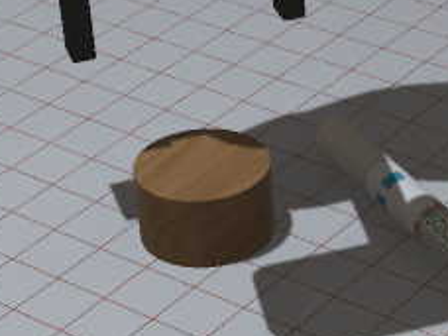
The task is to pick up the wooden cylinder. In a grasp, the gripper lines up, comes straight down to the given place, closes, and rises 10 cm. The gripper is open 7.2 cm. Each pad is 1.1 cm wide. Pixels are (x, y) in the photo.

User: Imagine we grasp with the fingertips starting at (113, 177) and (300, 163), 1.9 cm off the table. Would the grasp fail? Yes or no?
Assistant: No
